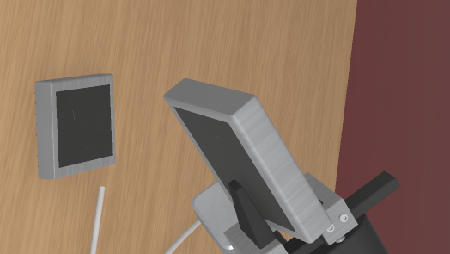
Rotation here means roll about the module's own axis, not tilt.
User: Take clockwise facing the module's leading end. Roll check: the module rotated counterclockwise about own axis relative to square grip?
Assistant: yes
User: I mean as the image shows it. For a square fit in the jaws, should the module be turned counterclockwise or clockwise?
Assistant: clockwise
